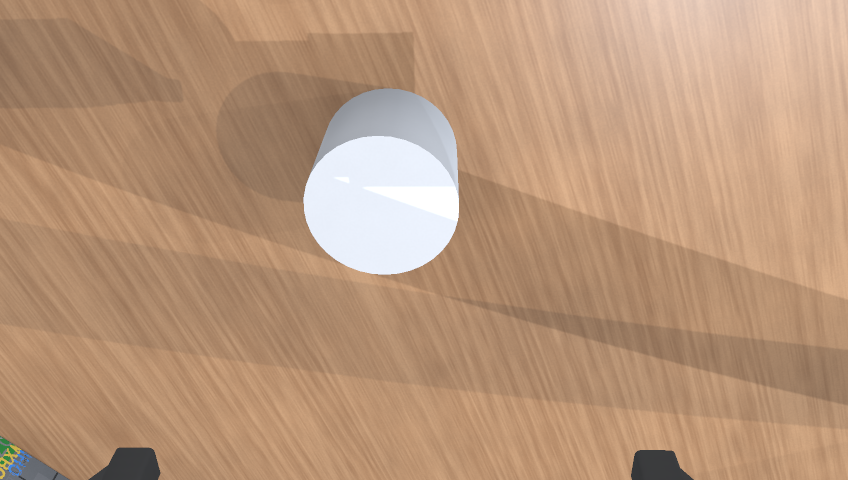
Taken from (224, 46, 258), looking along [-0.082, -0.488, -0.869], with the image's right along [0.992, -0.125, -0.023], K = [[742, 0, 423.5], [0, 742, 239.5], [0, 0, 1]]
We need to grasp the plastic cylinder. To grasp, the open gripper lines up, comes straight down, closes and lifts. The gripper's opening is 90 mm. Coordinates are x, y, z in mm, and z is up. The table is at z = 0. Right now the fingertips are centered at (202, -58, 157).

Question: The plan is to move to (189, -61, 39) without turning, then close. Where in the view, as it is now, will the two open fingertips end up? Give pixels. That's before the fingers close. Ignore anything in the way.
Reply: (239, 202) and (511, 201)

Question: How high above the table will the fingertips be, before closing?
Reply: 39 mm

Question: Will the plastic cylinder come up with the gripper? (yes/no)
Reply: yes
